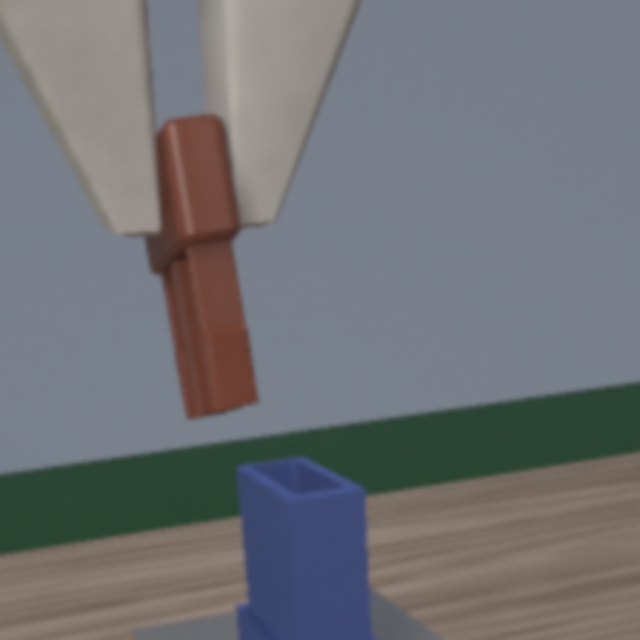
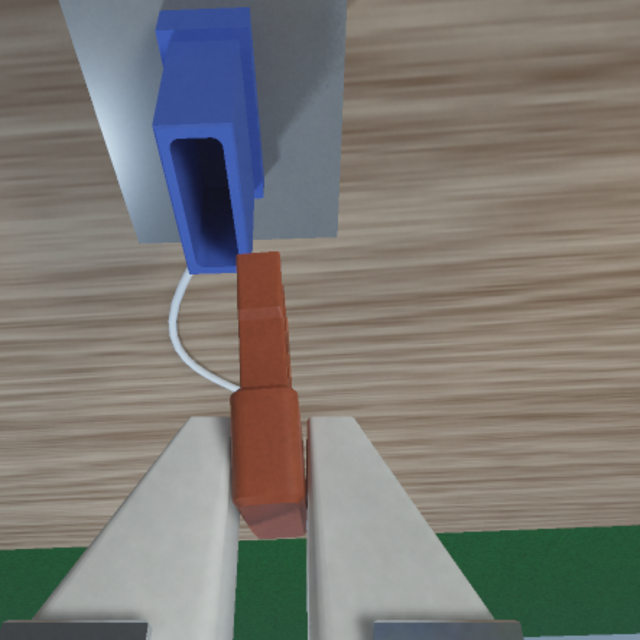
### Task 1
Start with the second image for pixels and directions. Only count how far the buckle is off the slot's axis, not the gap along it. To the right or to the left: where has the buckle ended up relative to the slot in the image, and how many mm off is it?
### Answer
To the right, 11.4 mm
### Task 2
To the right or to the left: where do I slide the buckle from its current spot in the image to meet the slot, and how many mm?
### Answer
To the left, 11.4 mm
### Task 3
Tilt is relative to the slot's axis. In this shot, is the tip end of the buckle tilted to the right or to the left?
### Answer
It's tilted to the left.
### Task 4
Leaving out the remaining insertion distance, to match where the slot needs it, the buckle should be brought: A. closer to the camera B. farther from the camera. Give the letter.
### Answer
A
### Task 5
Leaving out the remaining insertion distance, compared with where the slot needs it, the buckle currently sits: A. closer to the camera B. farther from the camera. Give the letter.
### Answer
B
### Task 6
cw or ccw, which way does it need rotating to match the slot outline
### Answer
cw
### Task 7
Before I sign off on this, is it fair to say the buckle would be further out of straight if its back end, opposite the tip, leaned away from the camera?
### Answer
Yes
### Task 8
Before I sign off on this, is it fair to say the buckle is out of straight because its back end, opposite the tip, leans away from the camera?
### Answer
Yes
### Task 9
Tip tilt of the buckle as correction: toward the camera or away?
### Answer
As correction, the tip should be tilted 11° away from the camera.
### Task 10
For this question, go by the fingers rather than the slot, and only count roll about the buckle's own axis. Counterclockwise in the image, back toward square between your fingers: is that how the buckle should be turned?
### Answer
No
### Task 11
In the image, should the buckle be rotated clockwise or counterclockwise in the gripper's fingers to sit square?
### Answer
clockwise
